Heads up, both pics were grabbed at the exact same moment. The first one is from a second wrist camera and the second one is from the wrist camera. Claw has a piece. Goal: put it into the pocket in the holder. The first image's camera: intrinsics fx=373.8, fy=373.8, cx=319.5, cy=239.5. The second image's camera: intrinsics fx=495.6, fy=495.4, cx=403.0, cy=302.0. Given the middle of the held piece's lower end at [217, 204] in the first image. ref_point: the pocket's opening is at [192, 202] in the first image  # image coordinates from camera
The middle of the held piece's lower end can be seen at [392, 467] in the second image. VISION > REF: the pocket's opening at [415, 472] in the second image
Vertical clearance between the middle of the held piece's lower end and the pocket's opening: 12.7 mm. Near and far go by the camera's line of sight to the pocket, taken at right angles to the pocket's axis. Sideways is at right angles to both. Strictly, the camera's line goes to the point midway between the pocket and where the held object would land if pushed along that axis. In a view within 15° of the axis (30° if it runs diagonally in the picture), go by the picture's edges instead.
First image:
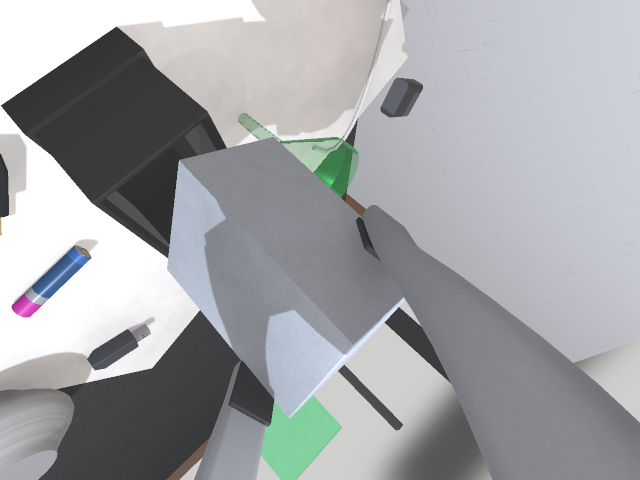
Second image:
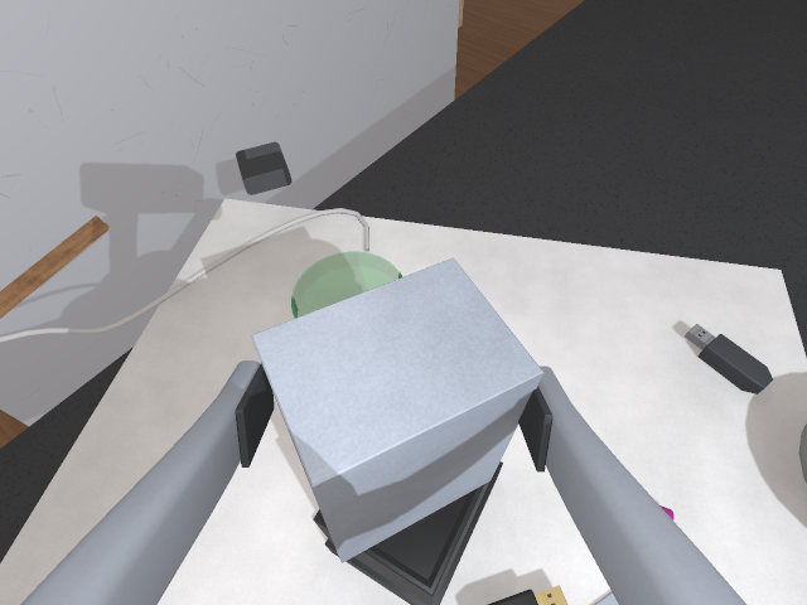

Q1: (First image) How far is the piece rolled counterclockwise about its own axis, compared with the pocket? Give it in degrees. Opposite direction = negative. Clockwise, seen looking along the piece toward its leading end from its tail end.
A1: -33
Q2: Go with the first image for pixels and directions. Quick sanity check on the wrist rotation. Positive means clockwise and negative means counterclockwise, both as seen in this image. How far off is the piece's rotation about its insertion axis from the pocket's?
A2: 33°
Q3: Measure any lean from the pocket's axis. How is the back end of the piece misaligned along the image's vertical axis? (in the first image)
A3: Tilted down
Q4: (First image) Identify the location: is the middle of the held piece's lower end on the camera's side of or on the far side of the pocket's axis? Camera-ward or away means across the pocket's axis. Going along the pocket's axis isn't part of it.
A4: camera's side
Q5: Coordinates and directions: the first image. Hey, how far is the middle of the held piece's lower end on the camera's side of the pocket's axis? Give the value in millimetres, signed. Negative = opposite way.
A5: 5.2
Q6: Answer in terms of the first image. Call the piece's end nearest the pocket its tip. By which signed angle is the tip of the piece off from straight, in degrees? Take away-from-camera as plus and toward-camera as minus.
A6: -3°
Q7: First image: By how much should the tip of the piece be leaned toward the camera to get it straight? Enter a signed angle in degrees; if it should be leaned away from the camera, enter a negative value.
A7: -3°
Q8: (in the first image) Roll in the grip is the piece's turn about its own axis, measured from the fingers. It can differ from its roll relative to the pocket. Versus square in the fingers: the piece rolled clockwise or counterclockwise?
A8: counterclockwise
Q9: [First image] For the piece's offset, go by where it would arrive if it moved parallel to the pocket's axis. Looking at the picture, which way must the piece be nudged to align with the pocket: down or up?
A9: Down
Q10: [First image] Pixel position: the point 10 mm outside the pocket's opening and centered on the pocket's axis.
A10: [207, 217]
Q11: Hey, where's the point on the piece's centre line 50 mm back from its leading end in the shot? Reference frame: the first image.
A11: [303, 296]
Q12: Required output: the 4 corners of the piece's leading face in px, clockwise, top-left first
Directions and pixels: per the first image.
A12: [178, 159], [272, 136], [242, 233], [166, 268]
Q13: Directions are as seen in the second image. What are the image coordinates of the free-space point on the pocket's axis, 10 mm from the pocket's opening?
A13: [415, 463]
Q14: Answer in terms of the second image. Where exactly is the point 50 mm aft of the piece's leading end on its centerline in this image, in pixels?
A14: [393, 402]
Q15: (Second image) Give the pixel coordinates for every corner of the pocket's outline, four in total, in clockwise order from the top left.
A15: [406, 387], [497, 433], [428, 579], [327, 515]
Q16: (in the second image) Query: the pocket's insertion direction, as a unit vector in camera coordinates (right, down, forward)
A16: [0.04, 0.59, 0.81]
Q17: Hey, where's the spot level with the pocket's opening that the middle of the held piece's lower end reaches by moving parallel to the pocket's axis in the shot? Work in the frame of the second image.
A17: [394, 478]
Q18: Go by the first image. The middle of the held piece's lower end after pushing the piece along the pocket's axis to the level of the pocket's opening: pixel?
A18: [198, 186]
